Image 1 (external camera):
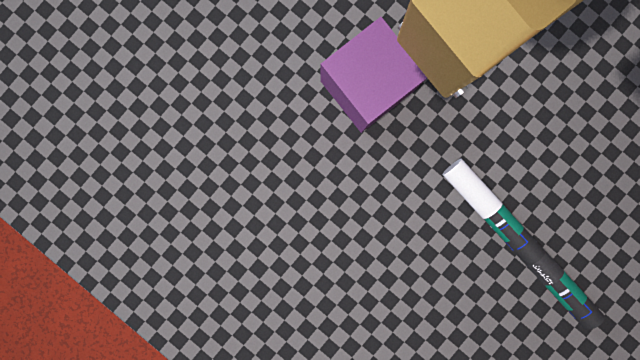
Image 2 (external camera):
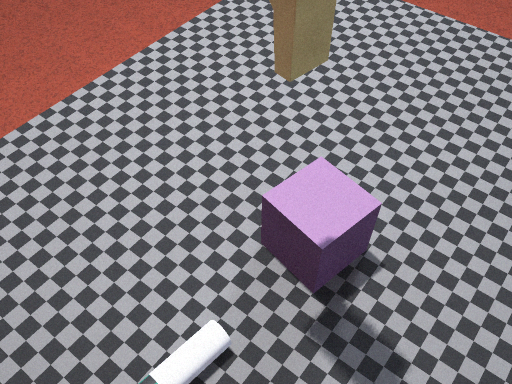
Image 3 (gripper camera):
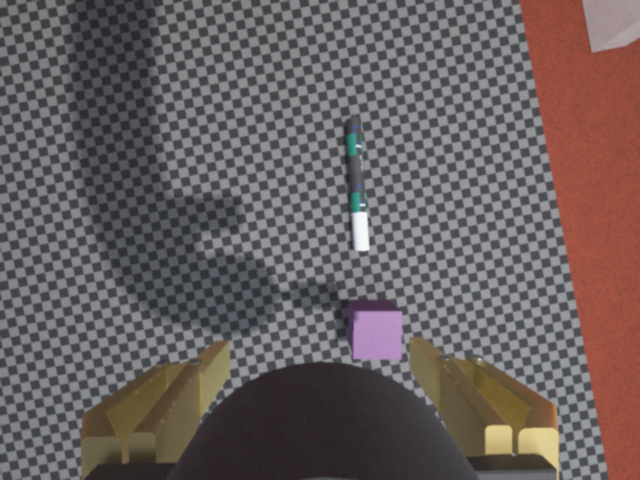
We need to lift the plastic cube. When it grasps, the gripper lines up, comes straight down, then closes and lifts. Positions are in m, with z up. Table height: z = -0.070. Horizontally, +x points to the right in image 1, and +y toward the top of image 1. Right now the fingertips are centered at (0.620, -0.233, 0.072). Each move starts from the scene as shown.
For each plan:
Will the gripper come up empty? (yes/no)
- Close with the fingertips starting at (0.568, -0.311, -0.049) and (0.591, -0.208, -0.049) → yes
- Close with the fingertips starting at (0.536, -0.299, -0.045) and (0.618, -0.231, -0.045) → no
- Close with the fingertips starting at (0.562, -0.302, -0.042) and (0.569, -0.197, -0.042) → no
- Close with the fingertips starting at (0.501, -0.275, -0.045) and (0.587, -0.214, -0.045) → no
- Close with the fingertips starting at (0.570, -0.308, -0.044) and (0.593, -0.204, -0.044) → yes
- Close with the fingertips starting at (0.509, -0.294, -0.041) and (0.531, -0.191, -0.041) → yes
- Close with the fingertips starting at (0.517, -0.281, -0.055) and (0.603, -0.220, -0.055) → no
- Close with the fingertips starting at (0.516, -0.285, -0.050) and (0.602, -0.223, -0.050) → no
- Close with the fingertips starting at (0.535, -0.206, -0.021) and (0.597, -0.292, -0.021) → yes
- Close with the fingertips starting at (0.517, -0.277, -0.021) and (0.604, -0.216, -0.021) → yes
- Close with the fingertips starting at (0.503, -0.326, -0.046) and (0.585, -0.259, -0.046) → yes
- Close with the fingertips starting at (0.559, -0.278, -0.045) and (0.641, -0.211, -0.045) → yes
